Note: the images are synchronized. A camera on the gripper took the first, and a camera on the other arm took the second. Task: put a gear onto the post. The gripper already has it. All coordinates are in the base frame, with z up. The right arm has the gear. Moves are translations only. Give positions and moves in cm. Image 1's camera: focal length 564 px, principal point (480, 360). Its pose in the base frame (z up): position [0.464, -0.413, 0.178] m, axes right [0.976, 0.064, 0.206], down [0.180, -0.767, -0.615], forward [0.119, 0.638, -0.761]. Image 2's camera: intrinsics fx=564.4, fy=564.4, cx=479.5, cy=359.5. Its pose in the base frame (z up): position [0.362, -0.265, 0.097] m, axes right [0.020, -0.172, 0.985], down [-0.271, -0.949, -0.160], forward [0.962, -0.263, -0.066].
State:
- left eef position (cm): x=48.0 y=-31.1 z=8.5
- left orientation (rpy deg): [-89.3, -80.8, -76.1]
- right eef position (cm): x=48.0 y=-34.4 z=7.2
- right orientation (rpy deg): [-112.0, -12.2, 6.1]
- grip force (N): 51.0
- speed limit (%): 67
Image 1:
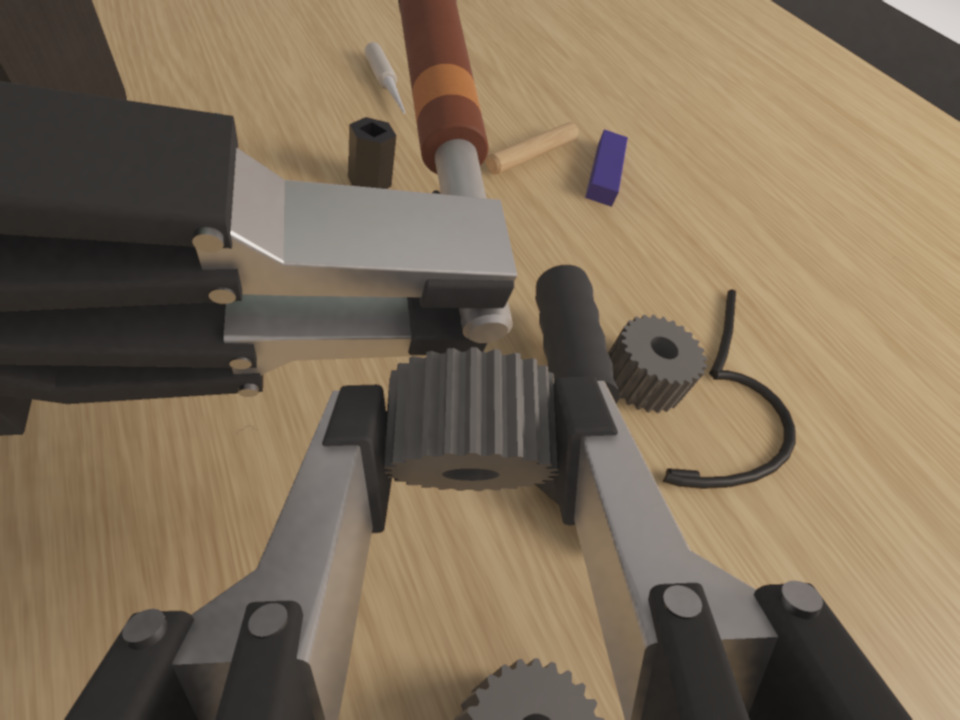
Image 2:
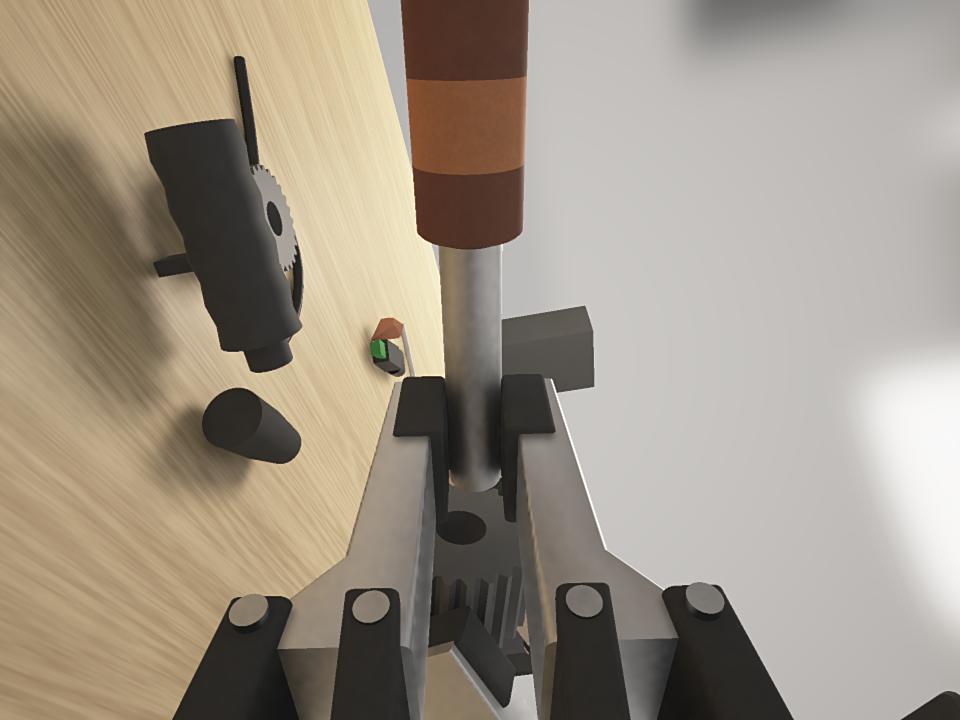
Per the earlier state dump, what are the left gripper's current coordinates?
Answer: x=48.0 y=-31.1 z=8.5
